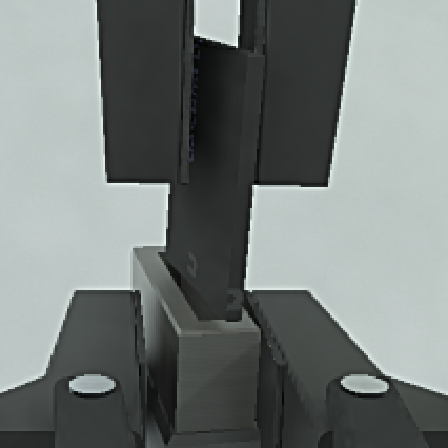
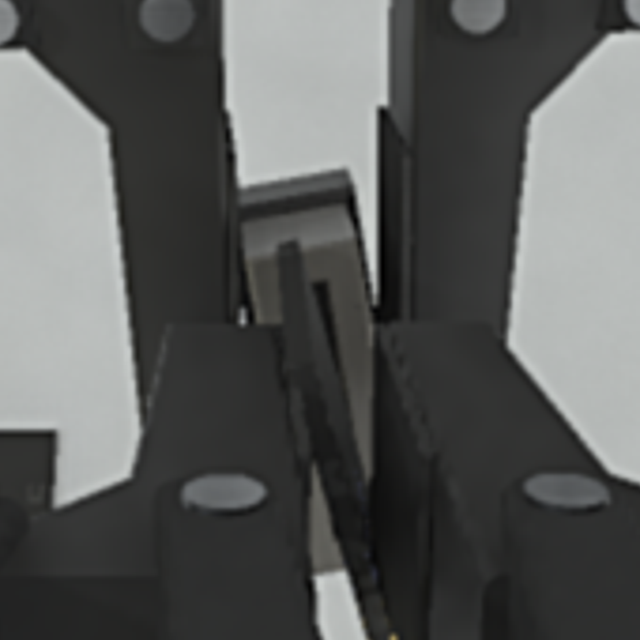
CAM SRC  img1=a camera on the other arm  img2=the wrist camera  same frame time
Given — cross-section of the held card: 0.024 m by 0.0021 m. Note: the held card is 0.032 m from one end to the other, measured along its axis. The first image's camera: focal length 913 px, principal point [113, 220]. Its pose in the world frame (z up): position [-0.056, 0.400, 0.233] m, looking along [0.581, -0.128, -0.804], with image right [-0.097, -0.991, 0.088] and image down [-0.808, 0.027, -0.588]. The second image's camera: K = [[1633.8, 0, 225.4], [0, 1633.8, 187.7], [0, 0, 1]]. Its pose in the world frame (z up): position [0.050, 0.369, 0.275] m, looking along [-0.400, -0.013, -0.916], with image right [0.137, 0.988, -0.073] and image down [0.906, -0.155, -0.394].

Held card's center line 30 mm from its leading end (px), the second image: [342, 502]
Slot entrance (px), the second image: [330, 413]
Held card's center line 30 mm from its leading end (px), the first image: [216, 59]
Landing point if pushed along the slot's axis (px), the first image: [199, 298]
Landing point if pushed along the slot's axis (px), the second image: [320, 357]

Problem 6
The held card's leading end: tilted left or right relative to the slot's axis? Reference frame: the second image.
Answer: Right

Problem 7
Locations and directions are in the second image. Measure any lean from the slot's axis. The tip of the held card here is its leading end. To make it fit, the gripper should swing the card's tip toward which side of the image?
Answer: Left
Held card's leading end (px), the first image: [199, 287]
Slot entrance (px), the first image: [189, 282]

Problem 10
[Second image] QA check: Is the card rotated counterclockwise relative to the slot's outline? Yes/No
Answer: Yes

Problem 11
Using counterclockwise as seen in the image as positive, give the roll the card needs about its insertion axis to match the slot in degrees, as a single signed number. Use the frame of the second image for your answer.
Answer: -5.5
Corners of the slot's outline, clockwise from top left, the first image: [157, 252], [181, 251], [228, 319], [198, 320]
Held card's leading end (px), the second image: [321, 362]
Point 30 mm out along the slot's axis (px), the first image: [198, 66]
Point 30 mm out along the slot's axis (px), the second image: [364, 554]

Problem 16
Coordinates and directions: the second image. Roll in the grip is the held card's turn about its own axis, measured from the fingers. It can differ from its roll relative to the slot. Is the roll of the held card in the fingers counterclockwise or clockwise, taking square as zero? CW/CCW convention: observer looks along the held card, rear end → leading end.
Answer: Counterclockwise
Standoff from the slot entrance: 1.5 mm

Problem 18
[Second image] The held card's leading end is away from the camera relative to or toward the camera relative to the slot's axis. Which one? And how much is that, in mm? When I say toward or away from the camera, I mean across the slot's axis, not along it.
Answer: Toward, 5.6 mm

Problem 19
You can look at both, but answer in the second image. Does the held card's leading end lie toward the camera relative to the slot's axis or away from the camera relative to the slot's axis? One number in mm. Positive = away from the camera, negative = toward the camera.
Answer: -5.6

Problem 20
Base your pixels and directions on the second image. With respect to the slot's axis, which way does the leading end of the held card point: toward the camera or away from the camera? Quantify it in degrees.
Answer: Toward, 0.8°
